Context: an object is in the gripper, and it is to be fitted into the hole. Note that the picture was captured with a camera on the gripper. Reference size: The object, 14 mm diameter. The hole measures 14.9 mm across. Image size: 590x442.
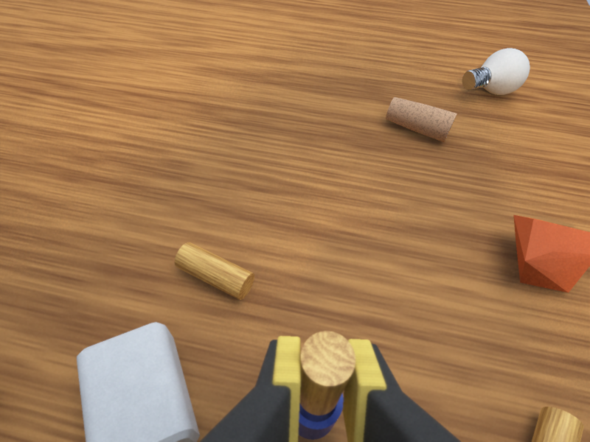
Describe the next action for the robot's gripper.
It's lined up and straight, so guide it straight in.
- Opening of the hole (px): (316, 398)
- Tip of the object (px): (318, 392)
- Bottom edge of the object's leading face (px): (319, 415)
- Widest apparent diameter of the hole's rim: 45 px
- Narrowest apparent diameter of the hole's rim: 41 px
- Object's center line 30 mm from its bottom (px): (325, 366)
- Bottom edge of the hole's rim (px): (317, 421)
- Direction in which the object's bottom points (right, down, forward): [-0.01, 0.59, 0.81]
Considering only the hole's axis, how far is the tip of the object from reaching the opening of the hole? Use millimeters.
Unclear when looking along the axis: roughly 2 to 18 mm. A side view would settle it.
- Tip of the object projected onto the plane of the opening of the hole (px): (316, 398)
